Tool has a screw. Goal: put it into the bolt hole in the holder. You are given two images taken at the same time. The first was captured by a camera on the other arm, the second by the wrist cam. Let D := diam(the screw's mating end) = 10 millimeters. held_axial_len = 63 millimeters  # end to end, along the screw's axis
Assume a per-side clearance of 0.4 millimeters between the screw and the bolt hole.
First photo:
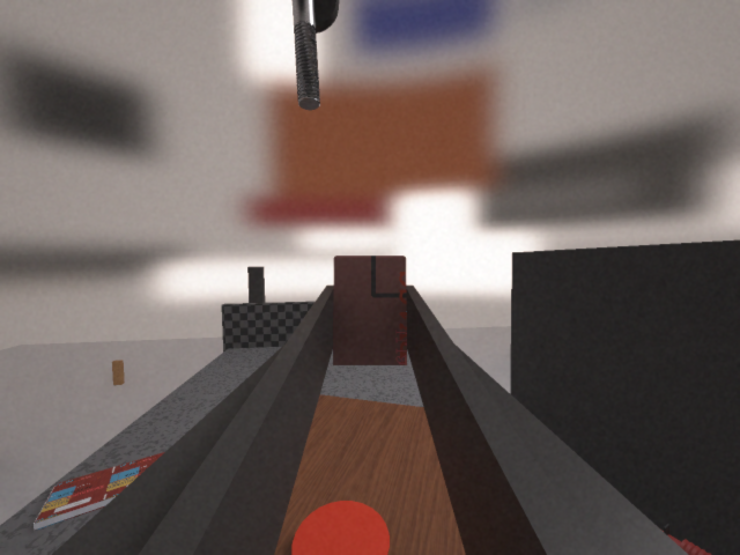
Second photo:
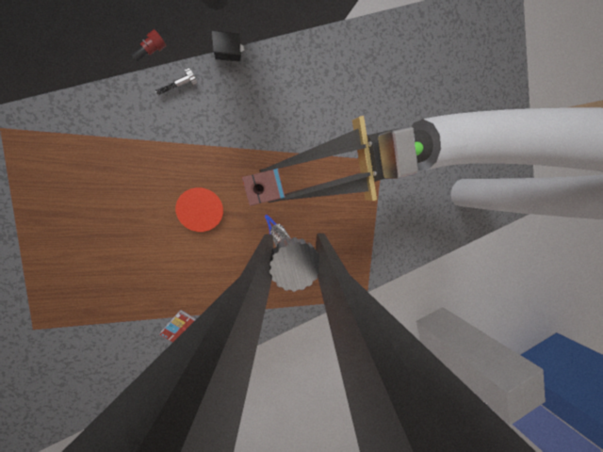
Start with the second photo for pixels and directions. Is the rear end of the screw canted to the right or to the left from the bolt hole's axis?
right
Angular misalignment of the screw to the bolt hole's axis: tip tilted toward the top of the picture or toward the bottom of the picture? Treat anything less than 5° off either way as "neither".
neither
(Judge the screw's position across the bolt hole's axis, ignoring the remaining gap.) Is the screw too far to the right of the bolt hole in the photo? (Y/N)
Y
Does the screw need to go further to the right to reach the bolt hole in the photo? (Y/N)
N
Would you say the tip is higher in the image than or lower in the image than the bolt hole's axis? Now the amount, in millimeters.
lower, 23.8 mm
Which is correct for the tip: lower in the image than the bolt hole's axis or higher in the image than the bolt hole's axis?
lower
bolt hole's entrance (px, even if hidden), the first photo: [368, 262]
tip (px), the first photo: [309, 104]
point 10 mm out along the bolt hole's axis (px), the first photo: [368, 241]
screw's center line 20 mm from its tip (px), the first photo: [306, 59]
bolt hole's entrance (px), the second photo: [258, 189]
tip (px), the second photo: [277, 230]
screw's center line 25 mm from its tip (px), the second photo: [283, 241]
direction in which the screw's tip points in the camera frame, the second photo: [-0.23, -0.24, 0.94]
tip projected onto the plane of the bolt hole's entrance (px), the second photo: [275, 214]
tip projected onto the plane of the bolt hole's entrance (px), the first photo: [306, 259]
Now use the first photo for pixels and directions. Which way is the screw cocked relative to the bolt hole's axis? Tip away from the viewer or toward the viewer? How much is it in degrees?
away, 5°
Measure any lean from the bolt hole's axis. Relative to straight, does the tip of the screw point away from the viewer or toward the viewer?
away
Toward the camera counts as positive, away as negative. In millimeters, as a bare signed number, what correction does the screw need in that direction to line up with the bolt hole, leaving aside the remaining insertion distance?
-6.4
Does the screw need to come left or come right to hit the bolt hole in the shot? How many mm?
Right, 27.5 mm
